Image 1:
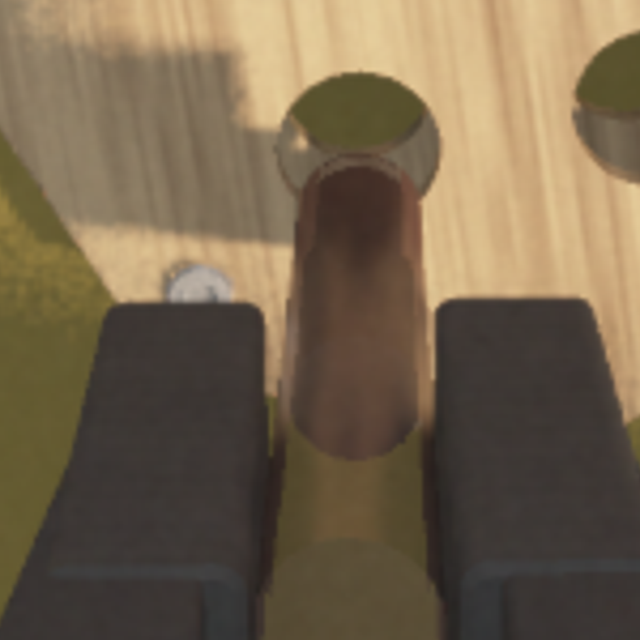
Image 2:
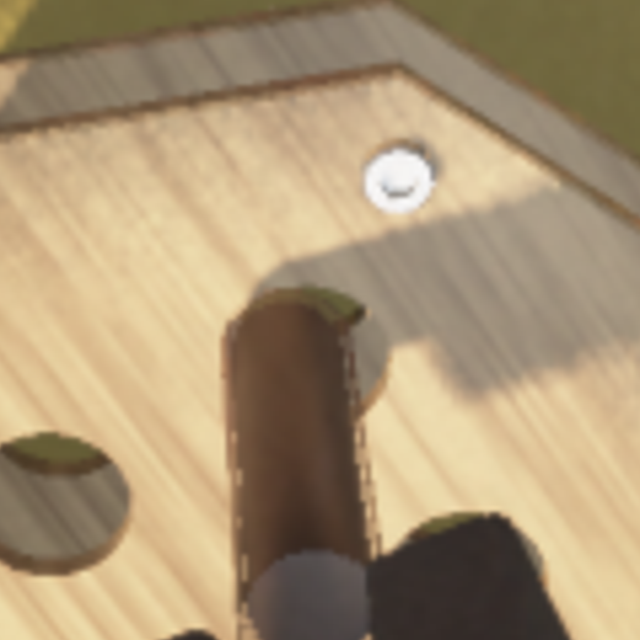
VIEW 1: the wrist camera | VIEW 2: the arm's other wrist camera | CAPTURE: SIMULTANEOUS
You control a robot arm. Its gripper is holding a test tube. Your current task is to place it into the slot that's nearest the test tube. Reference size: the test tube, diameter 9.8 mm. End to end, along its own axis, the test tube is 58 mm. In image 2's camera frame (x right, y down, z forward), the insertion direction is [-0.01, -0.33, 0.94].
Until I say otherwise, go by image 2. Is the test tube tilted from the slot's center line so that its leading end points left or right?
left
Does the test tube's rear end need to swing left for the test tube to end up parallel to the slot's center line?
yes
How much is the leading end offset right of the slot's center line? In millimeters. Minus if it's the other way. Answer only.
-1.4
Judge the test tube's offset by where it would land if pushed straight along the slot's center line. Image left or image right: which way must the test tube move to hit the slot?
Image right
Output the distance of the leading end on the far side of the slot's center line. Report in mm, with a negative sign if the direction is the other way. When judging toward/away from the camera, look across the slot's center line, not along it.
-3.5
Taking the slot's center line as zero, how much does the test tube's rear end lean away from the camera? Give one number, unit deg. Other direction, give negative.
2
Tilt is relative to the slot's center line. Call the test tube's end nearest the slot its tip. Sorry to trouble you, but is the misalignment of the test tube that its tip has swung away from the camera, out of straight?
No
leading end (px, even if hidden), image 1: (359, 208)
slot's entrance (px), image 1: (358, 150)
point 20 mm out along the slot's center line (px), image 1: (362, 257)
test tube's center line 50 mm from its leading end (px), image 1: (351, 543)
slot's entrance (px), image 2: (305, 362)
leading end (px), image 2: (285, 339)
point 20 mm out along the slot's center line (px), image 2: (312, 507)
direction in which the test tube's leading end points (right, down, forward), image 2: [-0.04, -0.36, 0.93]
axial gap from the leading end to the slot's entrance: 2.6 mm
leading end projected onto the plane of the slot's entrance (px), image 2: (284, 322)
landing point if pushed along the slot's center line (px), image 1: (359, 195)
